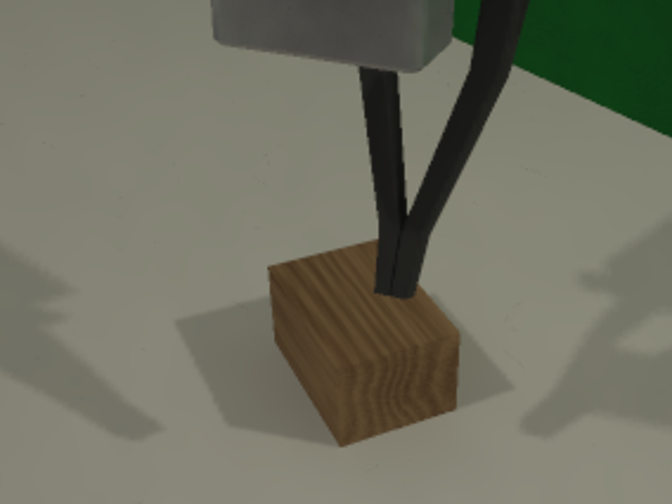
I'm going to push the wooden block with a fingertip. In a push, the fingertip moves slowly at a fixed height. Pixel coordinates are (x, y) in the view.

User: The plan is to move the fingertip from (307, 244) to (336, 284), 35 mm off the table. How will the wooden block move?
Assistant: It slides along with almost no turn.
